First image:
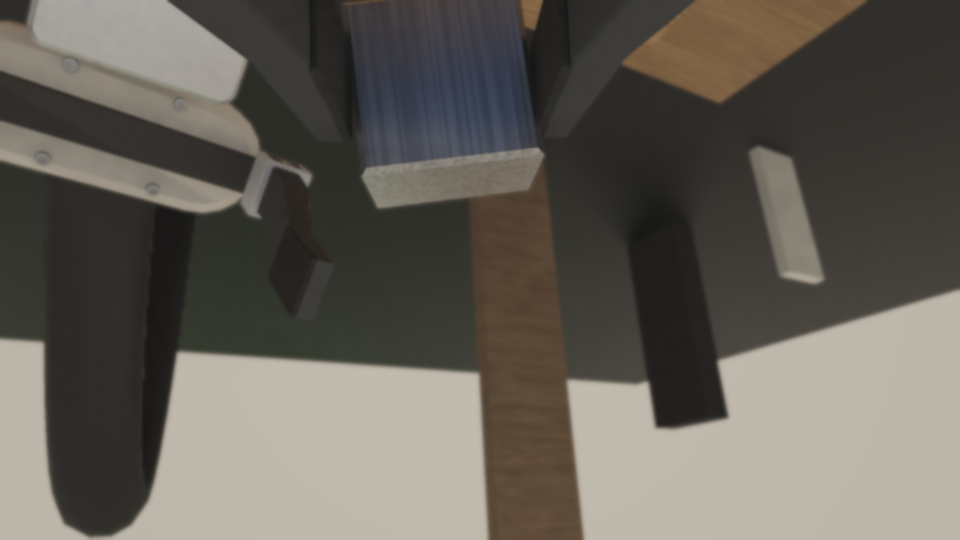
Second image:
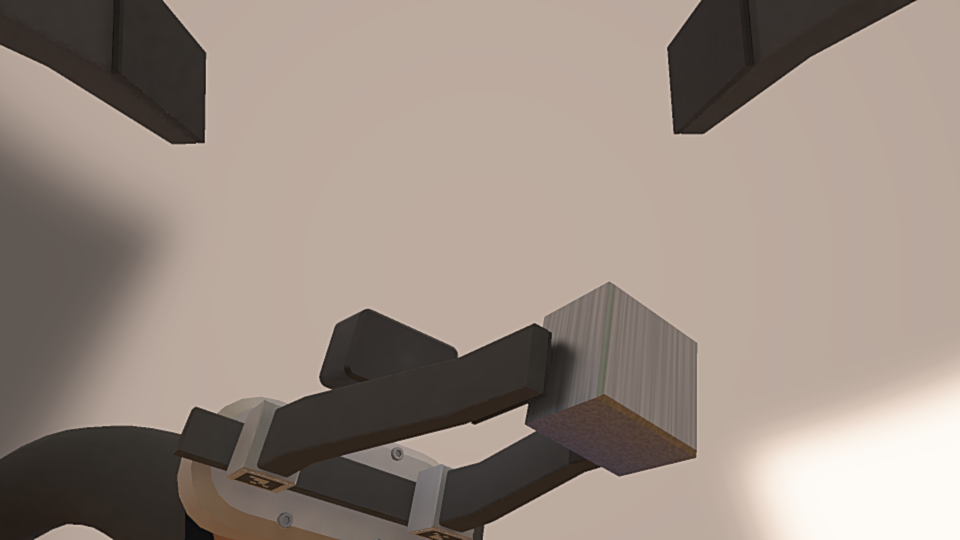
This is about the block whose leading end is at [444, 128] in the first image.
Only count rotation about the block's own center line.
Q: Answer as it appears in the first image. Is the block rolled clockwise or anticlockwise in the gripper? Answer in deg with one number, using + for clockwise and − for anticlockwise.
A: -6
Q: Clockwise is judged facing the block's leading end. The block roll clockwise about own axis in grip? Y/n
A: Yes
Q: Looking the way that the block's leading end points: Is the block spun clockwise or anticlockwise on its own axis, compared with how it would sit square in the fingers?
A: Anticlockwise
